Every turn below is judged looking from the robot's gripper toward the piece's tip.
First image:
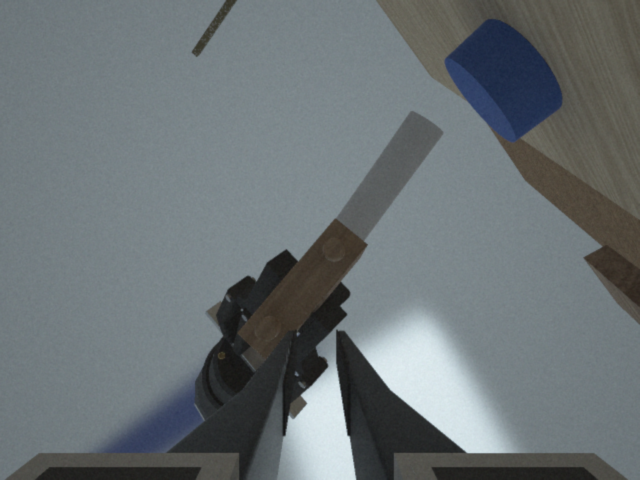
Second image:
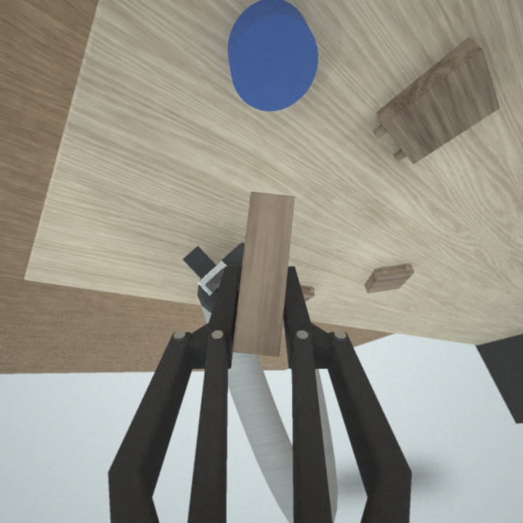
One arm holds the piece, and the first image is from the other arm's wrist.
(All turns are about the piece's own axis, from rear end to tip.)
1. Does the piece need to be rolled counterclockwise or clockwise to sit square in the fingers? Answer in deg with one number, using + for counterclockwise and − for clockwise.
6
